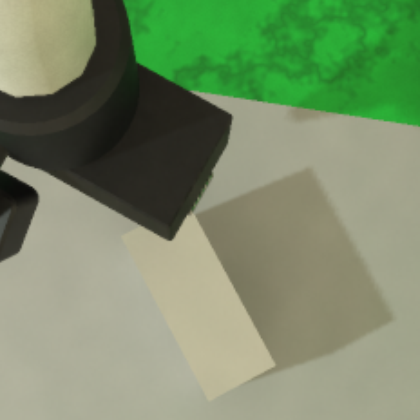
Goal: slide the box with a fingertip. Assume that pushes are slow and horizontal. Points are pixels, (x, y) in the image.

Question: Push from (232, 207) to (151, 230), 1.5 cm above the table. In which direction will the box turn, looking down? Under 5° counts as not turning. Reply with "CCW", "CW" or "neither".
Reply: CCW
